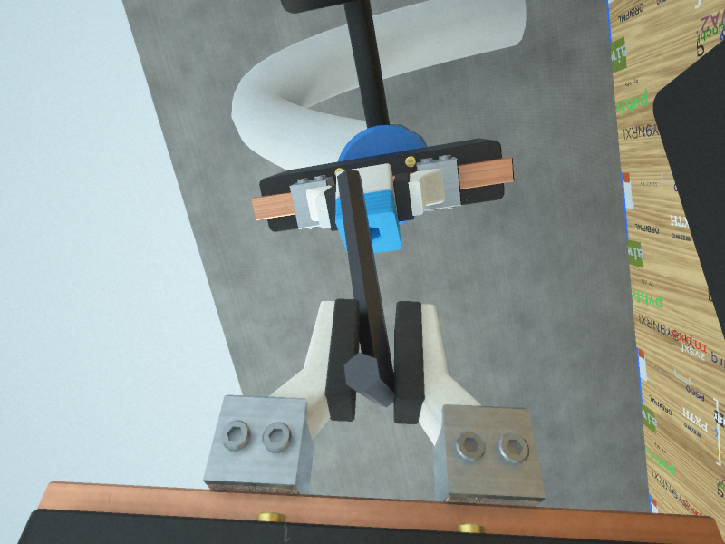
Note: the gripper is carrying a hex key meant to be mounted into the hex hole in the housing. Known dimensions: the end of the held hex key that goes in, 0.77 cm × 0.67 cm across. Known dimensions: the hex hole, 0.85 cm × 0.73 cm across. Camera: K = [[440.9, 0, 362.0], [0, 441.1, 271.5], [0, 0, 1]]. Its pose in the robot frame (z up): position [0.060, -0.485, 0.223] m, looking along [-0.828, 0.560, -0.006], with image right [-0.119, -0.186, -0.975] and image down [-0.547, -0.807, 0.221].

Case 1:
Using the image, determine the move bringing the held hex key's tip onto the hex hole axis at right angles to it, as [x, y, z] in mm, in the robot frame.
[-30.4, -0.5, -3.0]
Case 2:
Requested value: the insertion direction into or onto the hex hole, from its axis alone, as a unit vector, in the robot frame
[0.00, 0.99, -0.17]
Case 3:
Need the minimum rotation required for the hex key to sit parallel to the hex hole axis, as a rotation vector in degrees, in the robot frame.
[-6, 1, 9]
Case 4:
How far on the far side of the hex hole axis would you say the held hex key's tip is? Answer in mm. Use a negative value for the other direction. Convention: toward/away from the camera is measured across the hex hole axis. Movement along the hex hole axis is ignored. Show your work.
Tip at (349, 176), hex hole at (369, 235)
Gap along the axis ≈ 0.7 mm
Pushed straight in, it lands at (349, 174)
Its miss has a component of 60.9 px nearer to the camera
Scale that way ≈ 2.04 px/mm
Offset = 60.9 / 2.04 = 29.9 mm
=> -29.9
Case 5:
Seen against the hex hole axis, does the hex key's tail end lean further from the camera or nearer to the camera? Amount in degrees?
8 degrees further
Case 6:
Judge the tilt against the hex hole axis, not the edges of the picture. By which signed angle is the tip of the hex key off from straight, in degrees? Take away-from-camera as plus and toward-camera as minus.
-8°
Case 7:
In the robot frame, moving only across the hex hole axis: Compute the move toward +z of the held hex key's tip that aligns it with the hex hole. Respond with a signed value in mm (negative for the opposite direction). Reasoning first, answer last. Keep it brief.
Move to the right ≈ 6.4 mm, along [-0.11, -0.17, -0.98]
Move further from the camera ≈ 29.9 mm, along [-0.99, 0.02, 0.11]
z: 6.4 × -0.98 + 29.9 × 0.11 = -3.0 mm
=> -3.0
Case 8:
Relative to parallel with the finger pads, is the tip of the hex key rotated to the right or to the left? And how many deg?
10 degrees left
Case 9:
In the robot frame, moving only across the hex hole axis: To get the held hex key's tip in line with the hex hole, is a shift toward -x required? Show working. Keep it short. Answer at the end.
Move to the right ≈ 6.4 mm, along [-0.11, -0.17, -0.98]
Move further from the camera ≈ 29.9 mm, along [-0.99, 0.02, 0.11]
x: 6.4 × -0.11 + 29.9 × -0.99 = -30.3 mm
=> Yes
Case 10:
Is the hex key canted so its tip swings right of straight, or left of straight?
Left
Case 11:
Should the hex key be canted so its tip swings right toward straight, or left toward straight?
Right
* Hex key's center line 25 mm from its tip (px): (360, 248)
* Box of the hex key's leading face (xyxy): [338, 169, 359, 182]
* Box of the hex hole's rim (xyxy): [358, 228, 380, 242]
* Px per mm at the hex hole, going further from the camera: 1.7
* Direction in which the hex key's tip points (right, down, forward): [-0.14, -0.89, 0.43]
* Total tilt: 10 degrees
